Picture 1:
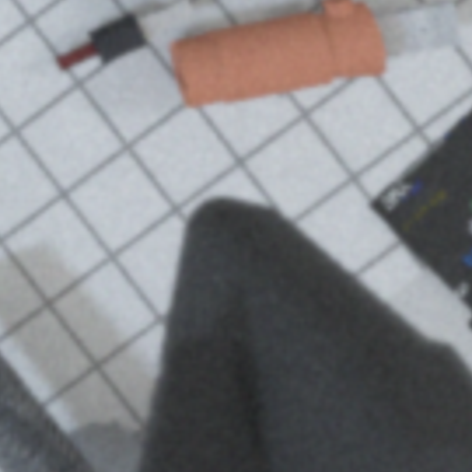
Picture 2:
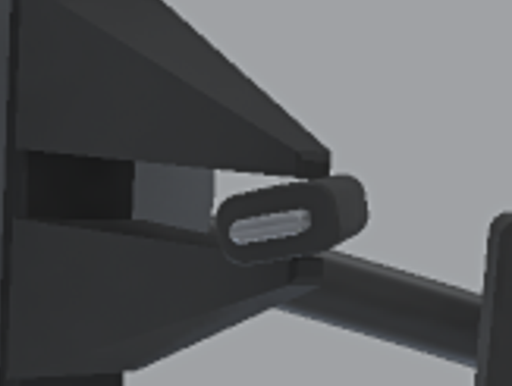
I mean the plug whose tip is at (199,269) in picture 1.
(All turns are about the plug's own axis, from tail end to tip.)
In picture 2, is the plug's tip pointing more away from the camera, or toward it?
toward
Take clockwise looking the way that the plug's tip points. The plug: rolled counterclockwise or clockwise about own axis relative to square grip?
clockwise
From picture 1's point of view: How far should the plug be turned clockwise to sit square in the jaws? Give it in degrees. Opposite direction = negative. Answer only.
-14
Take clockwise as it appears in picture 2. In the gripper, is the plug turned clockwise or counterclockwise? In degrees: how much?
counterclockwise, 14°
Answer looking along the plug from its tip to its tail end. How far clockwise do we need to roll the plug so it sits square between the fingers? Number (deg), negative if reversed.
+14
